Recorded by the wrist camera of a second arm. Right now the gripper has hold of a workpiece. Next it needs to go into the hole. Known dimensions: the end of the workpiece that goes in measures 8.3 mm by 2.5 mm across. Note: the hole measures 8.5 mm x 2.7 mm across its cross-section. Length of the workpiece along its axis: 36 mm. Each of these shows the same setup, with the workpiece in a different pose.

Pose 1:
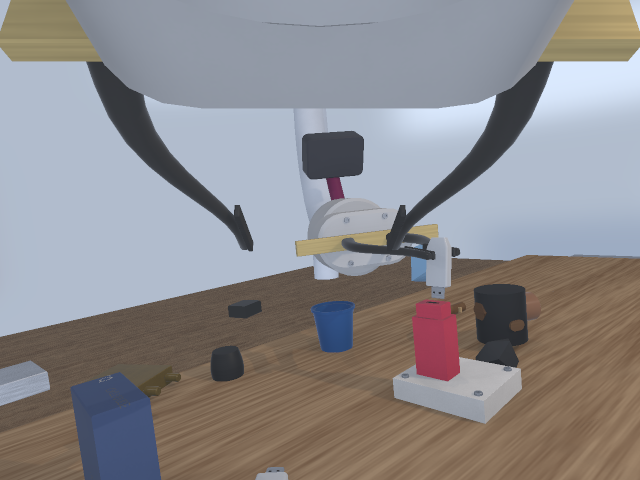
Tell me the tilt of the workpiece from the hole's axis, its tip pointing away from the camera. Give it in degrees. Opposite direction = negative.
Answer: -8

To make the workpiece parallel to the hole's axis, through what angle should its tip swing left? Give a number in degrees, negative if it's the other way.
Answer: -6

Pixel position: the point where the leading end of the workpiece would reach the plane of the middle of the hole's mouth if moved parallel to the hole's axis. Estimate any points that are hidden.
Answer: [438, 303]

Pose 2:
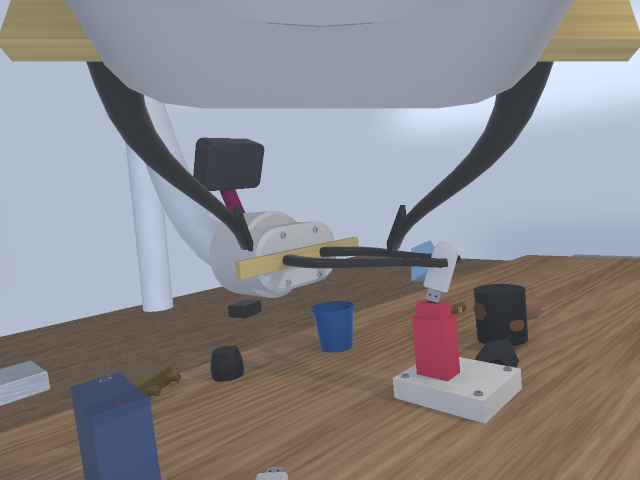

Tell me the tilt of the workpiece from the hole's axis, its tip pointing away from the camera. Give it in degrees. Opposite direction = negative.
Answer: -11

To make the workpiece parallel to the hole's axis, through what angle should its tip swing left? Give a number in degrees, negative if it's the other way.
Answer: -20

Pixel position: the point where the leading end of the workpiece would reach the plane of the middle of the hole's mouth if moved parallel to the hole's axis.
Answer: [432, 303]

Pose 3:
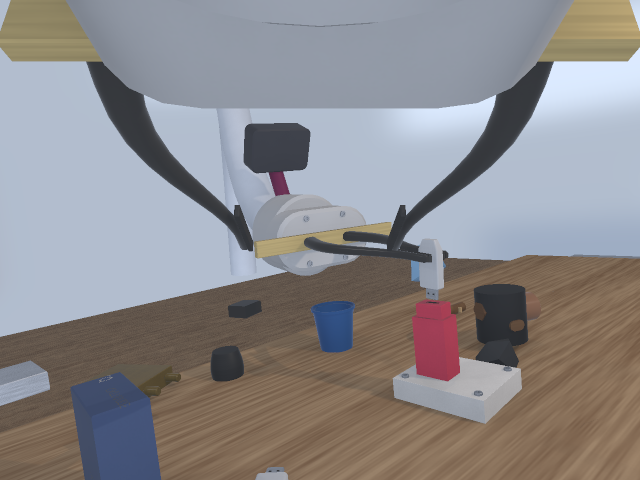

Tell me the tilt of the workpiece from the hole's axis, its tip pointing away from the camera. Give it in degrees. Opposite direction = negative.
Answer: 2

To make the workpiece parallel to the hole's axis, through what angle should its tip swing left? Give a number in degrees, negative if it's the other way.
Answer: -2

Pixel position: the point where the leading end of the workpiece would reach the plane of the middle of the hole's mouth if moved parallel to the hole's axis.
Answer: [432, 302]

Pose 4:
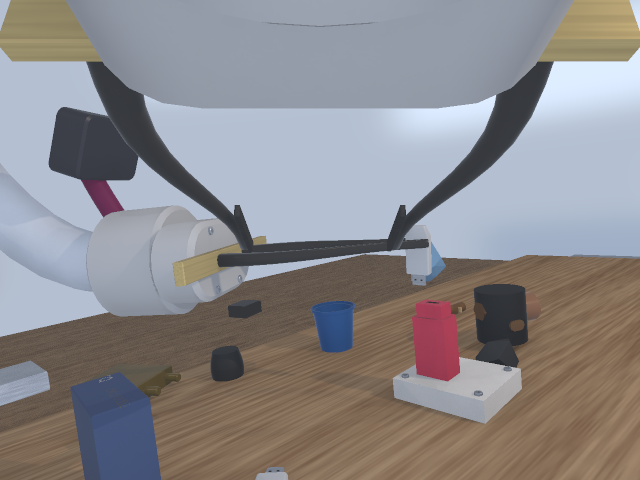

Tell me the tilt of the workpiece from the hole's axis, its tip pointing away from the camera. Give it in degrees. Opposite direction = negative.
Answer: 5

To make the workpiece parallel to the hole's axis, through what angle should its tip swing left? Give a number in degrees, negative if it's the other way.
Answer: -3

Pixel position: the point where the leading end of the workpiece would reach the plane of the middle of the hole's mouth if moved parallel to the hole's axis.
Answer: [420, 303]

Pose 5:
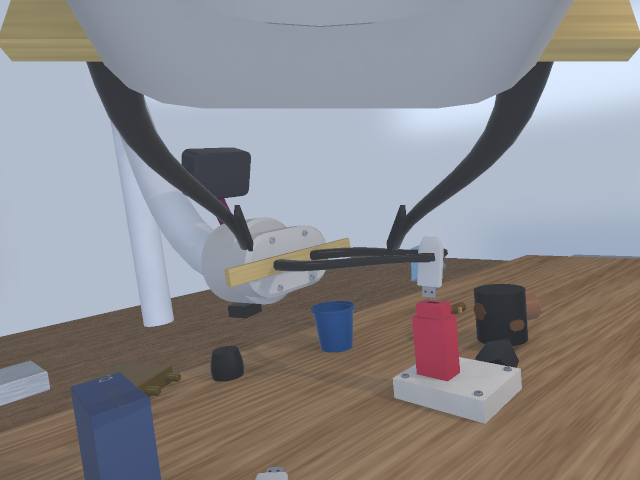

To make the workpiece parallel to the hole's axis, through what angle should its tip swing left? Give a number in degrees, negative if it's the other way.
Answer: -7

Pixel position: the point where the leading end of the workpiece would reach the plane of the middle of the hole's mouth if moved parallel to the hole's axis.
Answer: [429, 302]
